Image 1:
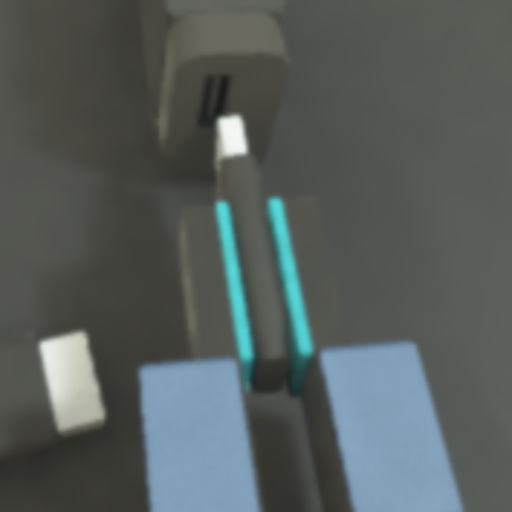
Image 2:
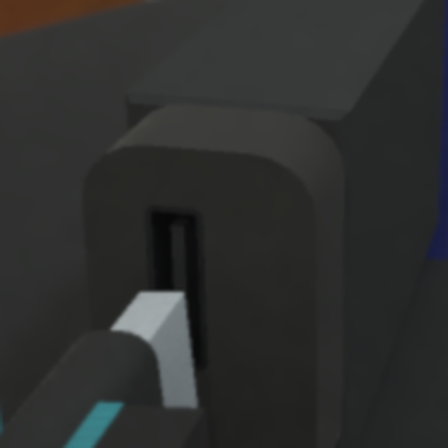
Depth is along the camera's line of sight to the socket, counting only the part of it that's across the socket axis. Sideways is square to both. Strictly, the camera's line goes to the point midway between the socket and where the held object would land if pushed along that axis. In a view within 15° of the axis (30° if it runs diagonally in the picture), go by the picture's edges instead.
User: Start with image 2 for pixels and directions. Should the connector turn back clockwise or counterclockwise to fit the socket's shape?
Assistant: clockwise
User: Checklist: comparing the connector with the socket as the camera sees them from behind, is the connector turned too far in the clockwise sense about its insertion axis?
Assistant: No
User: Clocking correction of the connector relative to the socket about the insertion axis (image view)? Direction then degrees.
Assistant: CW 4 deg
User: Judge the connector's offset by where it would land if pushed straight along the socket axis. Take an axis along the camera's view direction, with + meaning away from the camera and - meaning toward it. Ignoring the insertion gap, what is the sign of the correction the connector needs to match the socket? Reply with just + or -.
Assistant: -
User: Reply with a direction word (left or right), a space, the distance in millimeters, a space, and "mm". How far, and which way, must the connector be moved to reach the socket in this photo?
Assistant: left 4.6 mm
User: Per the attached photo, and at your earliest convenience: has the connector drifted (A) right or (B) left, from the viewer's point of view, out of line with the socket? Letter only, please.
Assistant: A
